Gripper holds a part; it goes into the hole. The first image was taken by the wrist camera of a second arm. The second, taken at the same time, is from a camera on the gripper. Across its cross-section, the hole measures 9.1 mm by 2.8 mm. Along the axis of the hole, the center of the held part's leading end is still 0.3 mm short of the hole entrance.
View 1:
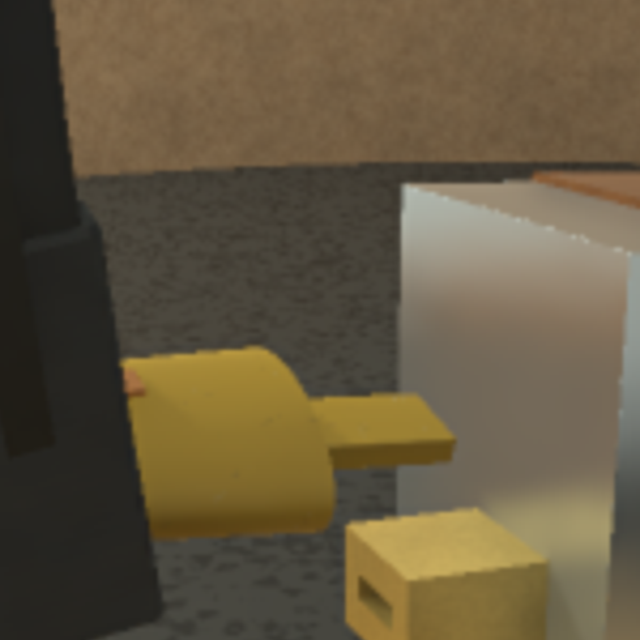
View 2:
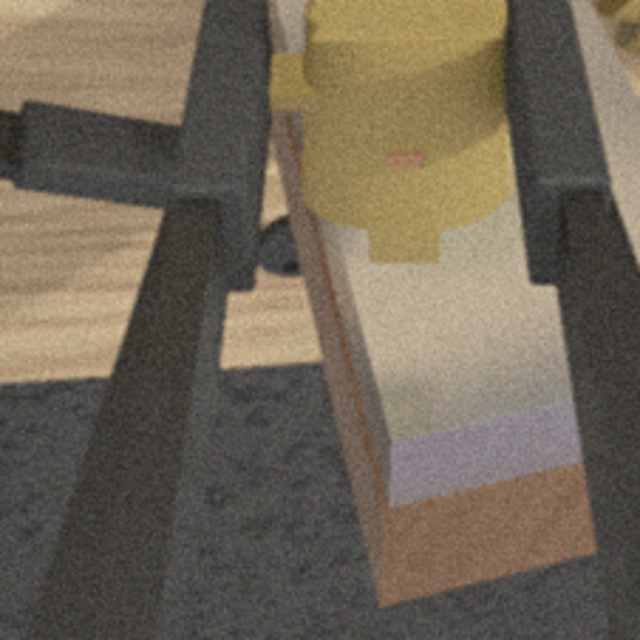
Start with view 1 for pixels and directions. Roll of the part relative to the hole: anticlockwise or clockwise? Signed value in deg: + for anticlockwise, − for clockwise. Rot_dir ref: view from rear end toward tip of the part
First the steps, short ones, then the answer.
Across its tip, its midline runs from [431, 439] to [436, 416]
Matched to the hole, that would run from [433, 440] to [435, 415]
So it's rolled about 13° clockwise
Answer: -13

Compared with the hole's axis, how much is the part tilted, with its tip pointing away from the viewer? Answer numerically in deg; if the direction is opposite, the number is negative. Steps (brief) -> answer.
If it were straight, the part would be seen about 68° from end-on
It's seen about 64° from end-on
Its rear end leans 68 - 64 = 4° toward the viewer, so its tip points away from the viewer
Answer: 4

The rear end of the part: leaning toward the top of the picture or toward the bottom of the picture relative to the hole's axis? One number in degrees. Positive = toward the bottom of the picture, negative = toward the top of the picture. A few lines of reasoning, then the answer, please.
Tip at [434, 427]
20 mm back along its center line: [212, 440]
If it were straight, that would be at [210, 451]
The difference has a component of 9.6 px toward the top of the picture
At about 12.13 px/mm, that's 9.6 / 12.13 = 0.8 mm
Its rear end leans asin(0.8 / 20) = 2° that way, so its tip points toward the bottom of the picture
Answer: -2

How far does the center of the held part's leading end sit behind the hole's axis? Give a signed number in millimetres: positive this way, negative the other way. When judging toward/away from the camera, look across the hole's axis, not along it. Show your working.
View 1: tip at [434, 427], hole at [374, 601]
View 2: tip at [405, 255], hole at [468, 109]
Let g be the gap along the axis, d the offset away from view 1's camera, and s the offset downward in view 1
s ≈ -15.5 mm
In view 1 it looks -7.2 mm out along the axis: 0.94 g + 0.33 d + 0.02 s = -7.2
In view 2 it looks -6.4 mm across the axis (right is positive): 0.76 d - 0.65 s = -6.4
Solving: g = 0.3 mm, d = -21.7 mm
Answer: -21.7
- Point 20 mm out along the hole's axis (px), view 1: [181, 631]
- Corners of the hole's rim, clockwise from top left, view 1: [358, 573], [391, 605], [391, 631], [358, 598]
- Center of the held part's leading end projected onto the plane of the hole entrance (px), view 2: [405, 256]
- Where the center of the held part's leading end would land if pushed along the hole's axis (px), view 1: [437, 427]

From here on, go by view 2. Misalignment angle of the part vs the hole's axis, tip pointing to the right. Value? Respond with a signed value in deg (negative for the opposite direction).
1
